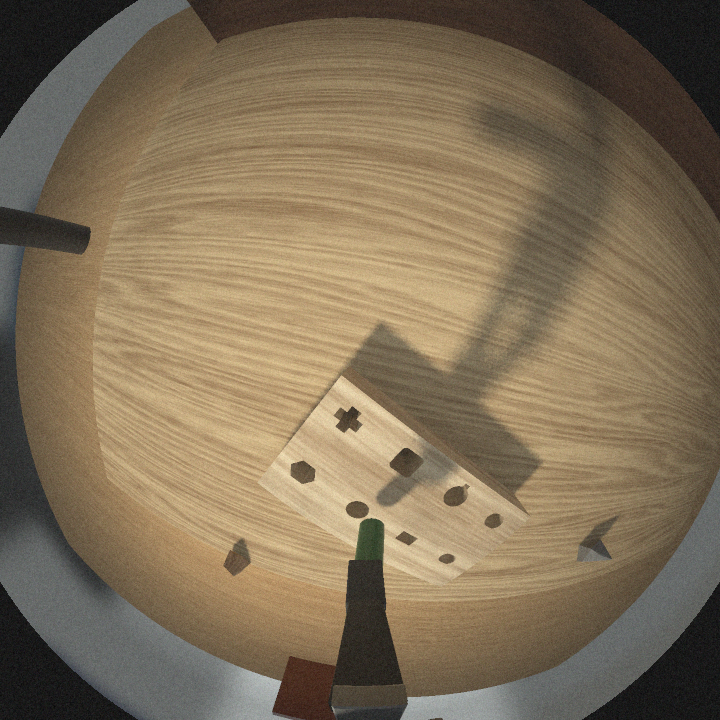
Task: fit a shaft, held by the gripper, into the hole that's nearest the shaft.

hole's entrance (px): [357, 510]
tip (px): [372, 526]
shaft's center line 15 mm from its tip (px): [370, 545]
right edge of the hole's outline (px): [369, 511]
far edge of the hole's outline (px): [356, 518]
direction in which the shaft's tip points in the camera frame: [0.09, -0.19, 0.98]
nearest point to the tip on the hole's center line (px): [355, 525]
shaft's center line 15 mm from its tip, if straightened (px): [370, 544]
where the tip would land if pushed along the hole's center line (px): [373, 510]
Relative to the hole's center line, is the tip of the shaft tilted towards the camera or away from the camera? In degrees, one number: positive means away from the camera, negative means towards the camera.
-4
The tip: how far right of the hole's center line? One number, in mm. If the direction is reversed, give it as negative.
9.9
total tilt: 4°
